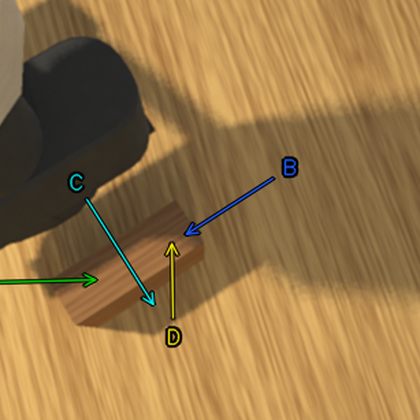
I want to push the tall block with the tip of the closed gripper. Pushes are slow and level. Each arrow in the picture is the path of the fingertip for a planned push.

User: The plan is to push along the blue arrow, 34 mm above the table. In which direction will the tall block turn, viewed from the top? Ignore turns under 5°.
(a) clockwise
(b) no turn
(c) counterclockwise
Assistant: b
